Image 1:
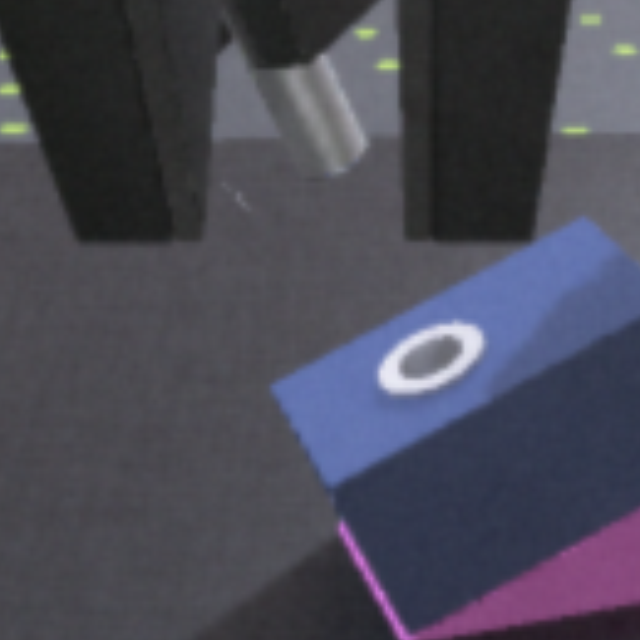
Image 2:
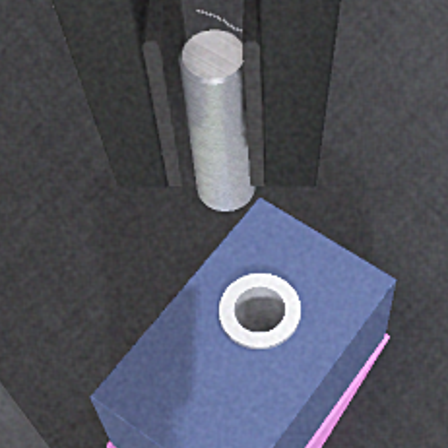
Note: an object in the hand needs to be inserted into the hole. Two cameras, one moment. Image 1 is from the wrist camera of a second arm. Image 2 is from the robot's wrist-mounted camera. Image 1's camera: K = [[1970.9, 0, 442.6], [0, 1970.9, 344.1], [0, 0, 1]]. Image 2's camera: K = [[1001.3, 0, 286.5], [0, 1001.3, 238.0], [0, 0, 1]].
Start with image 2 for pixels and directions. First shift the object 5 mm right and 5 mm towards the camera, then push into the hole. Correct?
Yes. It's already straight, so go ahead.
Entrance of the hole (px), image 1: [430, 357]
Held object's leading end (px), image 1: [333, 160]
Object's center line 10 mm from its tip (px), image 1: [304, 99]
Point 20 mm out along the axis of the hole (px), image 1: [379, 249]
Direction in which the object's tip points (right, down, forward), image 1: [0.37, 0.79, 0.49]
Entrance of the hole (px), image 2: [259, 309]
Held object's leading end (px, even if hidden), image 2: [226, 188]
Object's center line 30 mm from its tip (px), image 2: [215, 79]
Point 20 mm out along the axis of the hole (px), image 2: [257, 263]
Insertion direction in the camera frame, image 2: [0.00, 0.50, 0.87]
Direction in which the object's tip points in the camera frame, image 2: [0.00, 0.50, 0.87]
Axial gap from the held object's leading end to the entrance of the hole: 39 mm
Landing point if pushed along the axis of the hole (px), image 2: [236, 288]
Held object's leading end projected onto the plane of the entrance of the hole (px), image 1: [438, 379]
